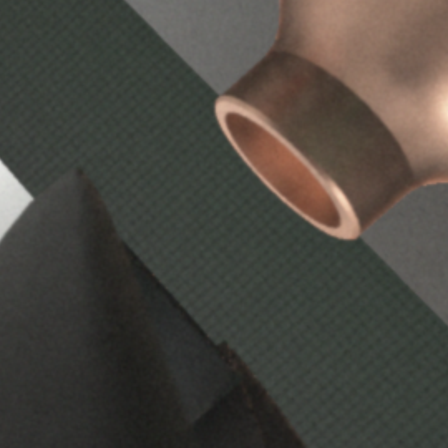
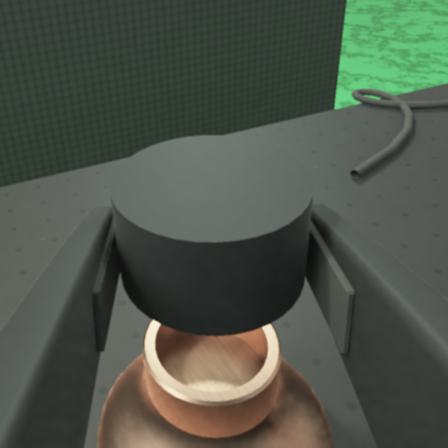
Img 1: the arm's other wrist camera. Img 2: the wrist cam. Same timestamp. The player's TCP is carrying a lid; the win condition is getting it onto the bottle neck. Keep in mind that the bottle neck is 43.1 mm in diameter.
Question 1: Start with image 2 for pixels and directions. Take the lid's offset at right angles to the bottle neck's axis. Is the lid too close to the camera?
Yes.

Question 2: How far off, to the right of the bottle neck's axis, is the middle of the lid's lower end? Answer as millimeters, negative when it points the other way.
0

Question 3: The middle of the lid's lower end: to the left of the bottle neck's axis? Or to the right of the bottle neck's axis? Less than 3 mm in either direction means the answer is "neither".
neither

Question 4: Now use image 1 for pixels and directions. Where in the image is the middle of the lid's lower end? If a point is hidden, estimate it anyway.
x=164, y=289

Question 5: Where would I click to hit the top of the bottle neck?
x=279, y=170

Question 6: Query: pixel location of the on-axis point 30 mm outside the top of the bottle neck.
x=180, y=258

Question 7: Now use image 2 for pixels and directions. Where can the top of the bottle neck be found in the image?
x=210, y=341

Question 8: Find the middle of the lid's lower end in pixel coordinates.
x=210, y=265

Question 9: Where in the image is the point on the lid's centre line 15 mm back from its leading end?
x=209, y=219

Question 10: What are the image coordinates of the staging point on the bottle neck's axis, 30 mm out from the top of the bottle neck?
x=209, y=268

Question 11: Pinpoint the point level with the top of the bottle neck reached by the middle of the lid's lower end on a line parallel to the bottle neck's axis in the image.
x=212, y=361

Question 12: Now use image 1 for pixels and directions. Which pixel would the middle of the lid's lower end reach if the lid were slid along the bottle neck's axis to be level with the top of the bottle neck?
x=294, y=174
